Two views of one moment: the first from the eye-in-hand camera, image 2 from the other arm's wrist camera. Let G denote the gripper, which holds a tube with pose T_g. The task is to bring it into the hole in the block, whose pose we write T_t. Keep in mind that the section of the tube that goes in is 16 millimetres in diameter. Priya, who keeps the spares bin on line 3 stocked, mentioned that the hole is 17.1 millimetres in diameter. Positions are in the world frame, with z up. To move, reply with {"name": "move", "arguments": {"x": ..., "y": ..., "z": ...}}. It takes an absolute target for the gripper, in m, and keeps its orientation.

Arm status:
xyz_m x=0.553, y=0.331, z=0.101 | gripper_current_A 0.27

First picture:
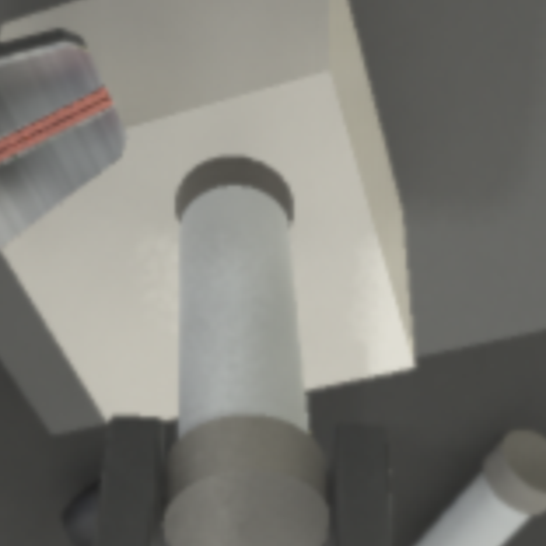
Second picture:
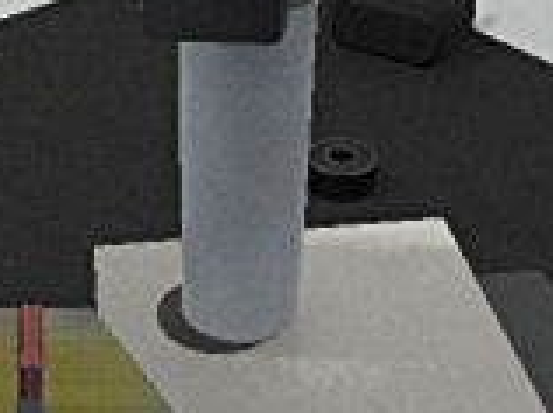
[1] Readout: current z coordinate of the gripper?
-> 0.101
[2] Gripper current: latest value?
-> 0.27 A
